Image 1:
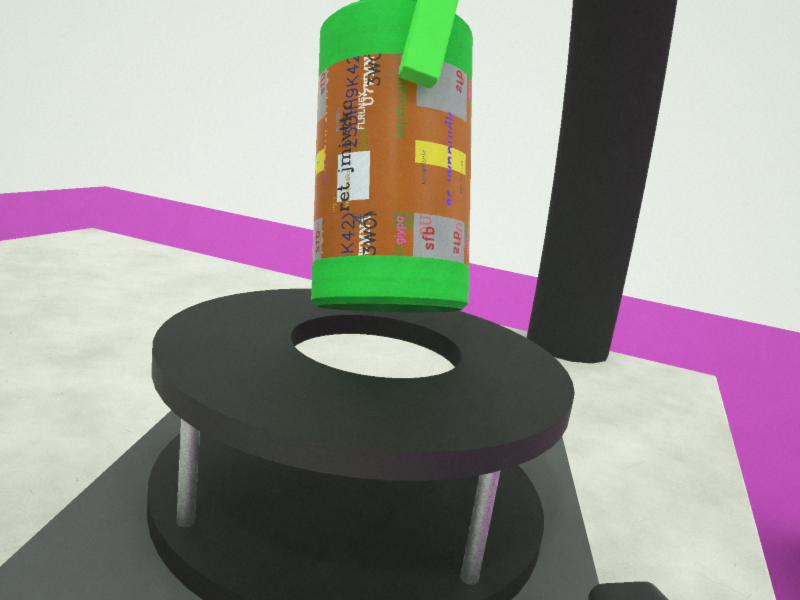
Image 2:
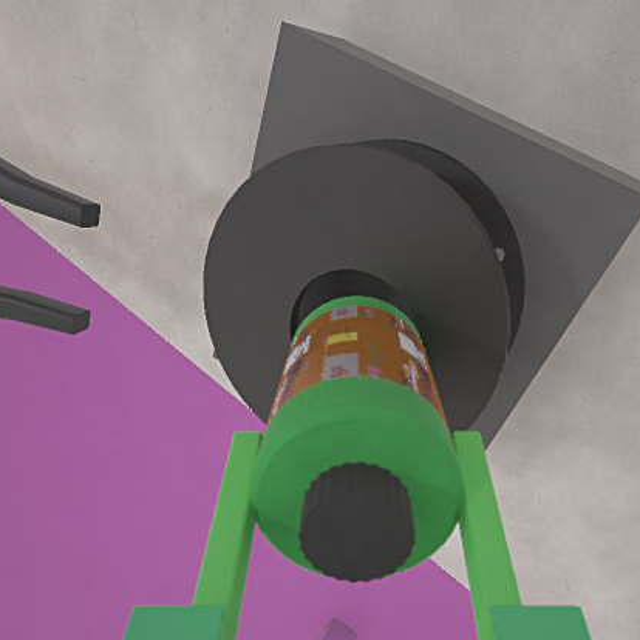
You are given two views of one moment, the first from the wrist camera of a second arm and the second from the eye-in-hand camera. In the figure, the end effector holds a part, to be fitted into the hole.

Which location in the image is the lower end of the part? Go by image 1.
(389, 308)

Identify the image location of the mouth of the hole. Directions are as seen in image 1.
(377, 342)

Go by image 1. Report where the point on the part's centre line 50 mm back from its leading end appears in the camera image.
(393, 158)

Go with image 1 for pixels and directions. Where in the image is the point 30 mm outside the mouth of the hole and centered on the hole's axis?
(389, 251)

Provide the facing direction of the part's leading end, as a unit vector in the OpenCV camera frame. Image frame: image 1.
[-0.02, 1.00, -0.07]

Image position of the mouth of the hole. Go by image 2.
(352, 341)

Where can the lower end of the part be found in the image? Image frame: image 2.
(357, 362)

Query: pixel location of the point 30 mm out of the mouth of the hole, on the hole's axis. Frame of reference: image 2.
(321, 369)

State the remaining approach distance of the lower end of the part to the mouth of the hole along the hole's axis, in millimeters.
10.0 mm

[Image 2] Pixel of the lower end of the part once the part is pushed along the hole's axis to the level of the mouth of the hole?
(366, 353)

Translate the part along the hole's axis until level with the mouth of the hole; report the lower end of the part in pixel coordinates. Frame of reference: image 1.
(385, 336)

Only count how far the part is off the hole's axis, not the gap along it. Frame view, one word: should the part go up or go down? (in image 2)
up

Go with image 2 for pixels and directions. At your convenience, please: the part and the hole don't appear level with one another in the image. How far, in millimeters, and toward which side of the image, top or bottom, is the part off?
Toward the bottom, 4.2 mm

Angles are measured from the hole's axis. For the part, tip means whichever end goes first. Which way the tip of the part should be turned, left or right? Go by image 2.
It should be turned to the right.

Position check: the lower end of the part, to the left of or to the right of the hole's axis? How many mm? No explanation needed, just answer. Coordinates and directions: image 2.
Right, 5.8 mm

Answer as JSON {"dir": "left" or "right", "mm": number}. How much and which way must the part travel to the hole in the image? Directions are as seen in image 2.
{"dir": "left", "mm": 5.8}
